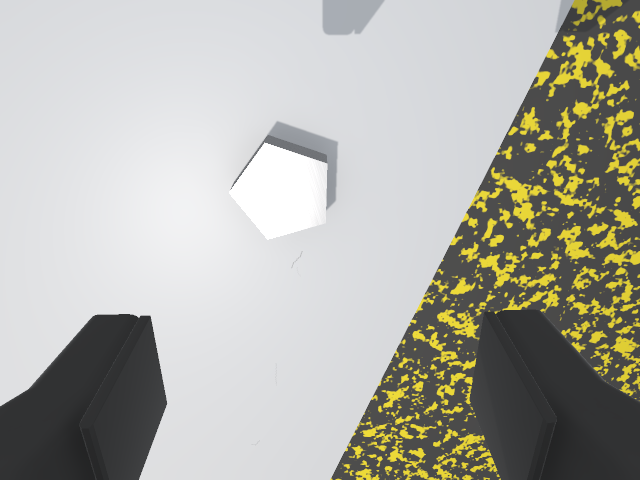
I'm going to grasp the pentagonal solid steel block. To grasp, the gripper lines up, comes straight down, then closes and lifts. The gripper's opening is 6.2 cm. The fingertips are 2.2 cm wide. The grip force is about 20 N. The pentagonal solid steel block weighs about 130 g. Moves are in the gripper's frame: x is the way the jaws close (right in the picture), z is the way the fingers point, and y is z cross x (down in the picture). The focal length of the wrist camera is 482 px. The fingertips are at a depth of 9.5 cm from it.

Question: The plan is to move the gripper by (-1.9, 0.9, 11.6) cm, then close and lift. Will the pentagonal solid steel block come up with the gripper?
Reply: No.

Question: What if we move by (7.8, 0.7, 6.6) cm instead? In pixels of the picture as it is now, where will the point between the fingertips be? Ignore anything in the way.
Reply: (555, 240)

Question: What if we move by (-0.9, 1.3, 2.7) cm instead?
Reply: (281, 331)

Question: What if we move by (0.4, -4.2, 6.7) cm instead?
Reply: (328, 85)
